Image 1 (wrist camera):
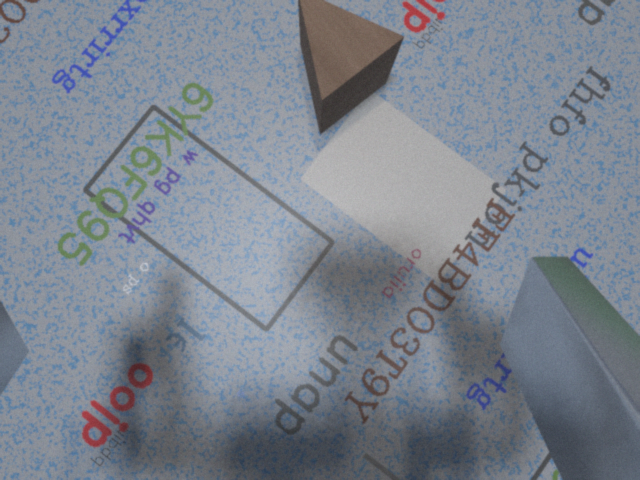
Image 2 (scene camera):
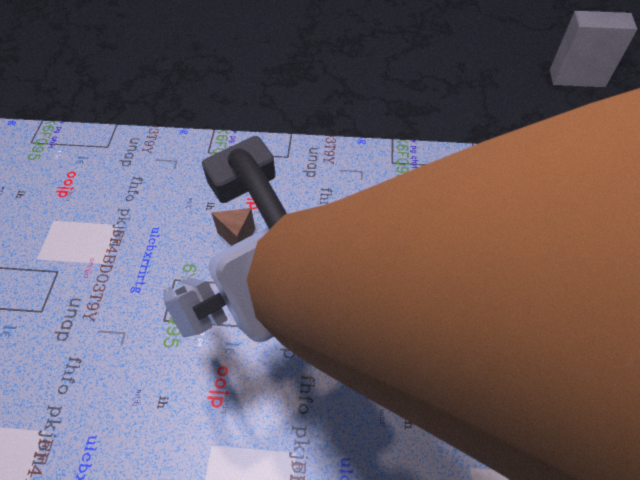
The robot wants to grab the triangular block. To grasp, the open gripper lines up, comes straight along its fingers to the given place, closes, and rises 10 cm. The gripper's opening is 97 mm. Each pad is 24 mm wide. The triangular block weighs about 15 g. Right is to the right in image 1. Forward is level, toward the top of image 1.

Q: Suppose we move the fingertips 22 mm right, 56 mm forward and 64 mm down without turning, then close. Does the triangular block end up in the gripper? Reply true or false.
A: false

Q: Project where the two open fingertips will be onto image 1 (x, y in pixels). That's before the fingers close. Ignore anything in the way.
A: (206, 132) and (487, 131)

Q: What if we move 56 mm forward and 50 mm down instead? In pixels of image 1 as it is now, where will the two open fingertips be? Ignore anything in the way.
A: (126, 117) and (435, 115)

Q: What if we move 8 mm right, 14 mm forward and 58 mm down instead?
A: (156, 252) and (455, 249)
